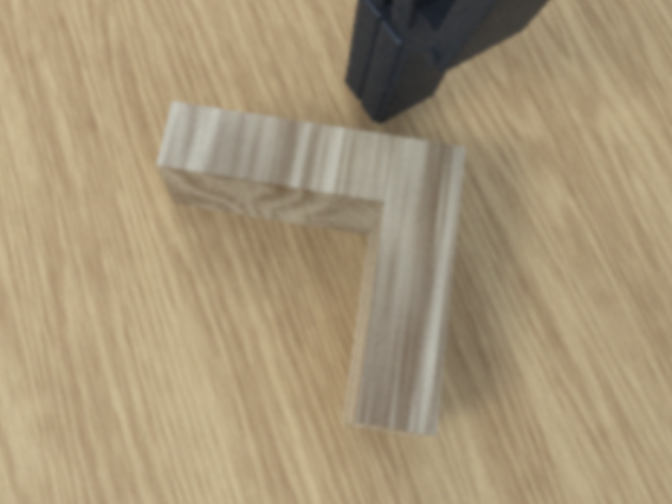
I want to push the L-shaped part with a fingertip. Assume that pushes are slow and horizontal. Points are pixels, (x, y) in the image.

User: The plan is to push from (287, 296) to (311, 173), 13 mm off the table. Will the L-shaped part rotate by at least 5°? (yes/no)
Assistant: yes
